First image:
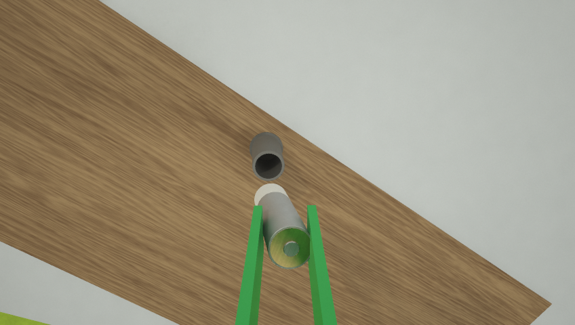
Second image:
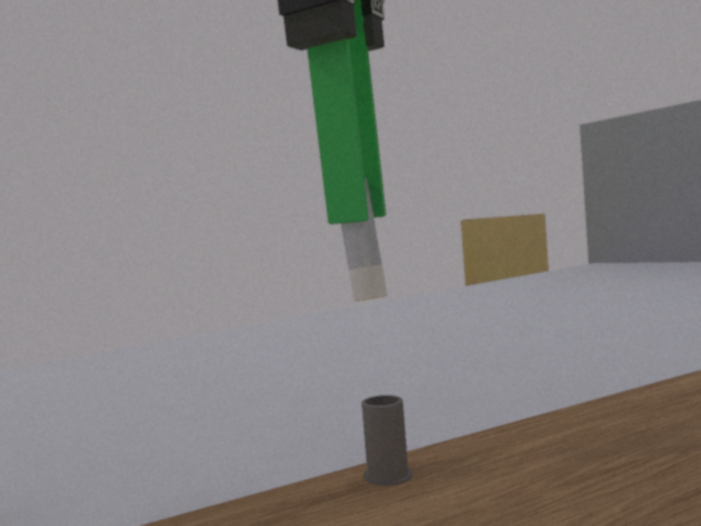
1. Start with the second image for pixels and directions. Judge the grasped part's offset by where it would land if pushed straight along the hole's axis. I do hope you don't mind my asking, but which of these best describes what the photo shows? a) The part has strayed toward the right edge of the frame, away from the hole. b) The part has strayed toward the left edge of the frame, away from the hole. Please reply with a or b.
b
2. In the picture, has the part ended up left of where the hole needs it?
Yes
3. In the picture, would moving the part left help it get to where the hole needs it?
No
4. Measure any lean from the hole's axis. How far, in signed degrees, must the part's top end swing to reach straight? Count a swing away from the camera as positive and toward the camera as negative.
-7°
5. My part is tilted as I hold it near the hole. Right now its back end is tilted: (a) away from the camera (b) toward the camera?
a
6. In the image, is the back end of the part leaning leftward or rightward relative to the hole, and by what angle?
Leftward, 5°
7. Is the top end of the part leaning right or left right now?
Left
